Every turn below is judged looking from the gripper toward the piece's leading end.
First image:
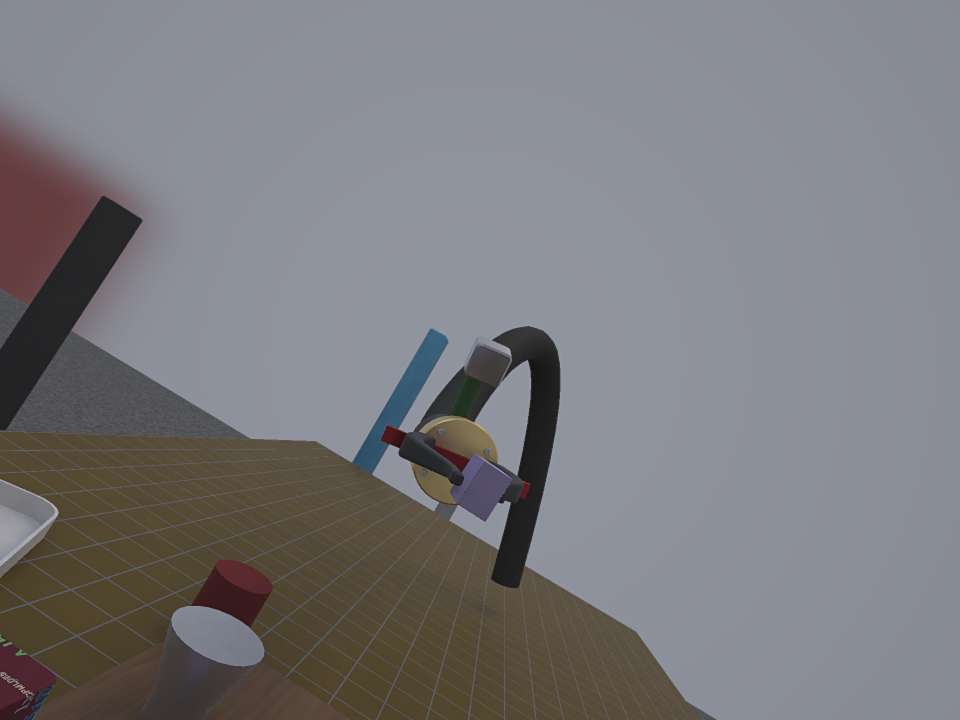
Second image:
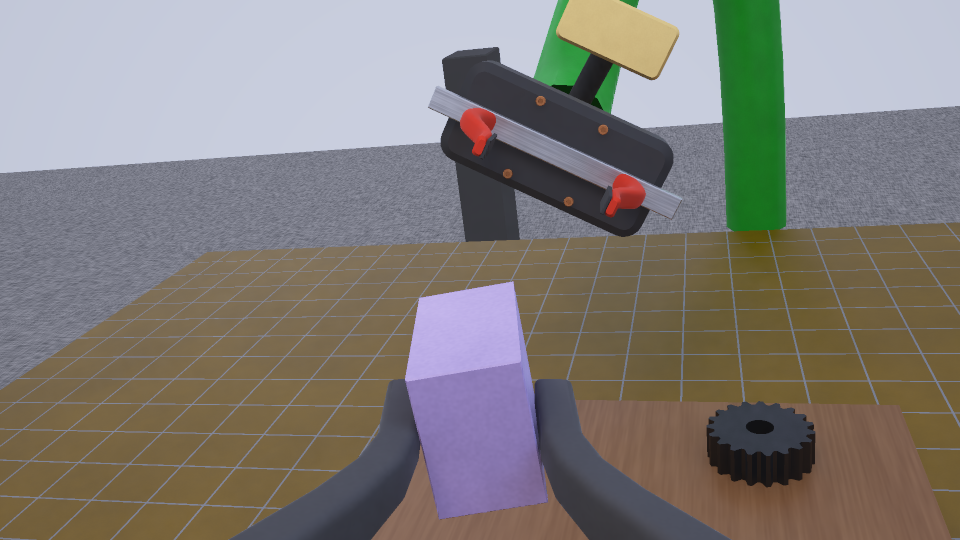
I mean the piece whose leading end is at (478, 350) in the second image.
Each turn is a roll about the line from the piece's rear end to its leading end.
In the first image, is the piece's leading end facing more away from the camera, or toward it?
toward
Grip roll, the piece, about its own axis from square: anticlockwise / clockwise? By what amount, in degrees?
11° anticlockwise
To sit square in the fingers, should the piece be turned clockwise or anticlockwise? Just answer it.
clockwise
